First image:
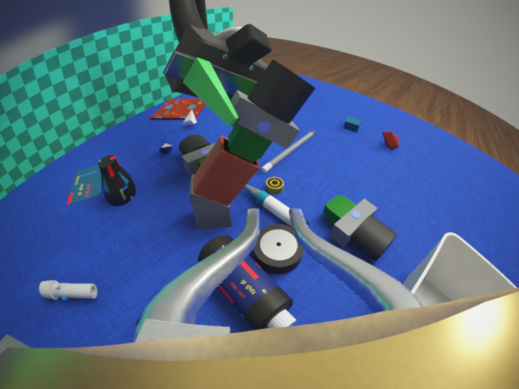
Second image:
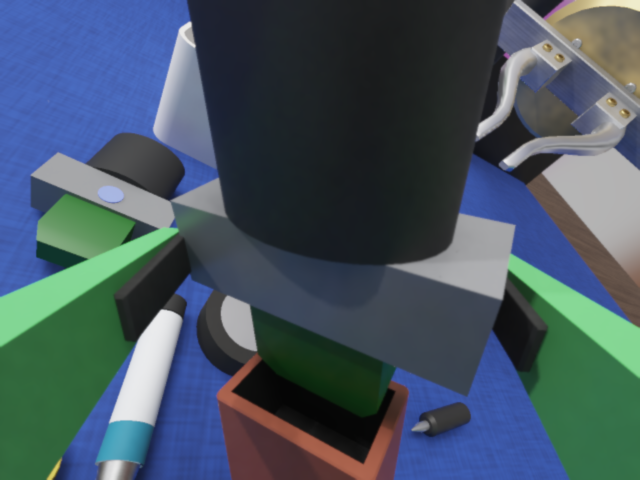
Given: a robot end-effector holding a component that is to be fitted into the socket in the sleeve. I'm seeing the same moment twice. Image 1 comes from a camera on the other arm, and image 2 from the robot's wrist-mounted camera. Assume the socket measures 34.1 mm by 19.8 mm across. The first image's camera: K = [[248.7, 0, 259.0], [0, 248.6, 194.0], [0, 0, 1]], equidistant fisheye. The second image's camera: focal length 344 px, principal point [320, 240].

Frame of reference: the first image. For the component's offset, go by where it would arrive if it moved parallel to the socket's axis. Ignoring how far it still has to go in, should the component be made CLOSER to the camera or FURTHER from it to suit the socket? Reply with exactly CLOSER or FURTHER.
FURTHER
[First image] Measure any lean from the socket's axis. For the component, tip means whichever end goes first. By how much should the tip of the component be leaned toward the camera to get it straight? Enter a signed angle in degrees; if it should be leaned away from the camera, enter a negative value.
-5°
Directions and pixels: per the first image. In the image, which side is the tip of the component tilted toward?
Right
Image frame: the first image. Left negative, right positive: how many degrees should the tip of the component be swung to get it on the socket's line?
-4°
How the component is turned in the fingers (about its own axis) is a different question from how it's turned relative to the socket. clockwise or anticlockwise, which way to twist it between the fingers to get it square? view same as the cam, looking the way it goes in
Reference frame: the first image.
anticlockwise
